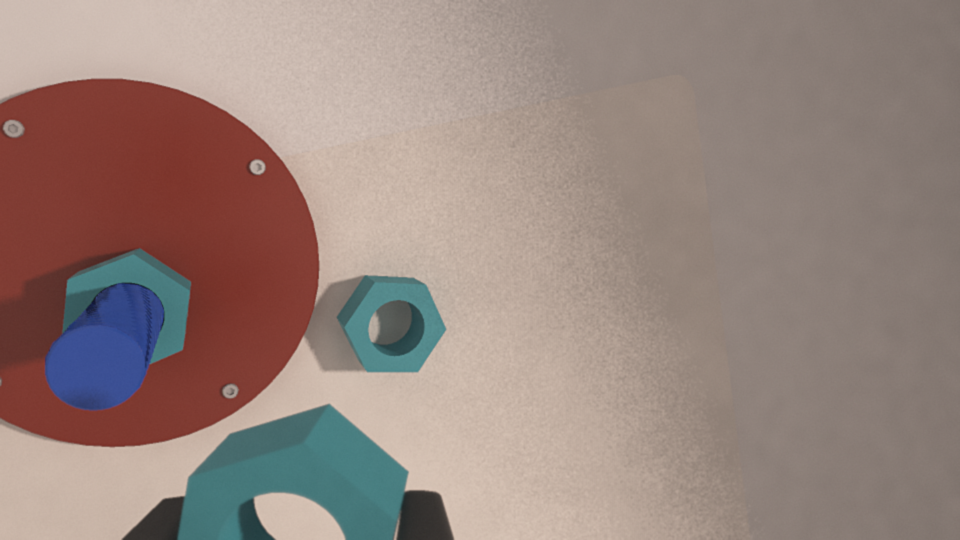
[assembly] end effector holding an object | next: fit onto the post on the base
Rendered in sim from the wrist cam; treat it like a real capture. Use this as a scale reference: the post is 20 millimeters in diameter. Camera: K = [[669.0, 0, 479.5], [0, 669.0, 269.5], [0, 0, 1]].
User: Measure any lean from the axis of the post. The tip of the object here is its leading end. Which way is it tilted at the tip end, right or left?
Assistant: right

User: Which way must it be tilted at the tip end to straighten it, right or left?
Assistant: left

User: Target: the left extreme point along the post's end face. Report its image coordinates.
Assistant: (47, 367)

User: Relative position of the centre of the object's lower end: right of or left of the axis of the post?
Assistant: right

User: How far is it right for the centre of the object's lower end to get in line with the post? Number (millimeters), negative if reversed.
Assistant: -40.9

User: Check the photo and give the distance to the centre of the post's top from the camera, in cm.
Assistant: 16.9 cm

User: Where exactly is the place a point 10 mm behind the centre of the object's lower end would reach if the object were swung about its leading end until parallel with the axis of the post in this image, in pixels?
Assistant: (318, 527)

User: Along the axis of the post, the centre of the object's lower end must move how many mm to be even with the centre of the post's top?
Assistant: 46.7 mm

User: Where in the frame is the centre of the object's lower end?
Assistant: (310, 499)

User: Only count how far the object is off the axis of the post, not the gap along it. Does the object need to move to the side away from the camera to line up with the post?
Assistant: No

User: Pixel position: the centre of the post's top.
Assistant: (95, 368)

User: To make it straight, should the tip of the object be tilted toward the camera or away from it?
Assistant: The tip should be tilted 3° away from the camera.

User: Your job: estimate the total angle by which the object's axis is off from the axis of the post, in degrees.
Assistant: 22
